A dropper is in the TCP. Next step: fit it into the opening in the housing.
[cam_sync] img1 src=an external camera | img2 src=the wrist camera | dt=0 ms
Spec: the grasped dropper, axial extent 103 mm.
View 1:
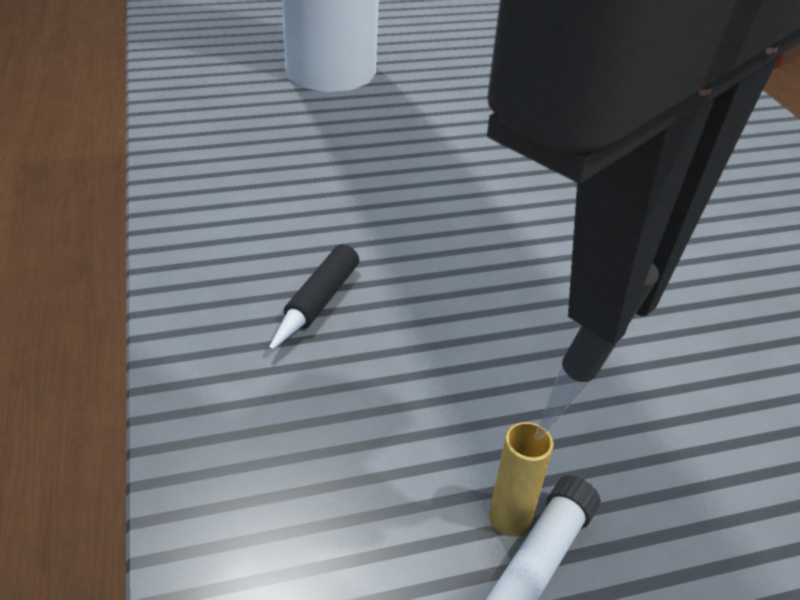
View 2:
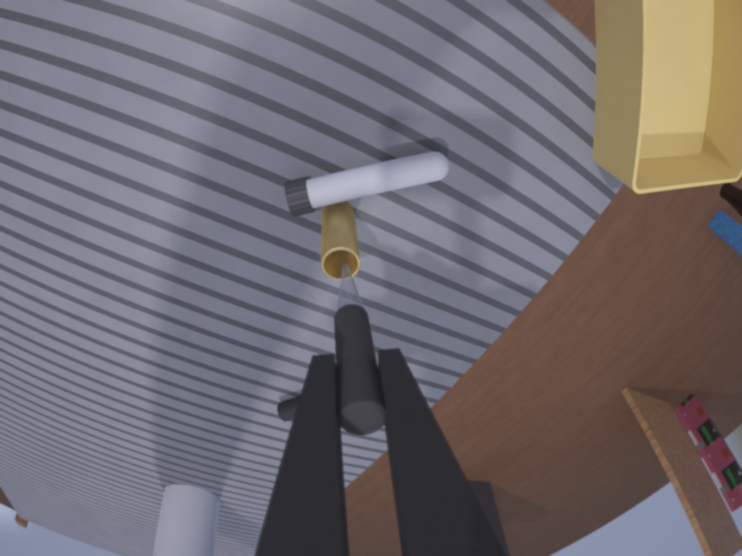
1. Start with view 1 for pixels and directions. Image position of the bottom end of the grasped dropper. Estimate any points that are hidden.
(536, 438)

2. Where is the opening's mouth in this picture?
(529, 440)

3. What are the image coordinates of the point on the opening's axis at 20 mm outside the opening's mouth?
(537, 408)

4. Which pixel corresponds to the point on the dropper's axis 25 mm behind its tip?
(556, 405)

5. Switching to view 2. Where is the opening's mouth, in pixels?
(340, 264)

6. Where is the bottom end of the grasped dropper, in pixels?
(345, 265)

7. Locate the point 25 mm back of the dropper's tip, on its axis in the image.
(347, 288)

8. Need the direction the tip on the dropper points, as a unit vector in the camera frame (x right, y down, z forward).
[-0.10, -0.42, 0.90]

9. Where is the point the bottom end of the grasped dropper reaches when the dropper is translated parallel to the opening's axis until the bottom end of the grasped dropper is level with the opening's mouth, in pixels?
(344, 257)

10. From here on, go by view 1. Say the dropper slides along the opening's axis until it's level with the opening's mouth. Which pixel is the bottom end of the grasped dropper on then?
(533, 449)

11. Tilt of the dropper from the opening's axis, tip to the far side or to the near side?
far side

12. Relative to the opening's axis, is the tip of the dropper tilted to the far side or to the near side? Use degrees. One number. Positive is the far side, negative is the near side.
+6

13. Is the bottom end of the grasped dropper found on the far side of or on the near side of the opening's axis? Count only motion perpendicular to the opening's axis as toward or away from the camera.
near side

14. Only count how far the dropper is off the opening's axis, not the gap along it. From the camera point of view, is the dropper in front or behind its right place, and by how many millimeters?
In front, 3.9 mm

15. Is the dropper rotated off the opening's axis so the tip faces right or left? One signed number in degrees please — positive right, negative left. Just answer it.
-9

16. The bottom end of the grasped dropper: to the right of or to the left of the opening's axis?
right

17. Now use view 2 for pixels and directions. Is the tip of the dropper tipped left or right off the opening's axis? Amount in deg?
1° left
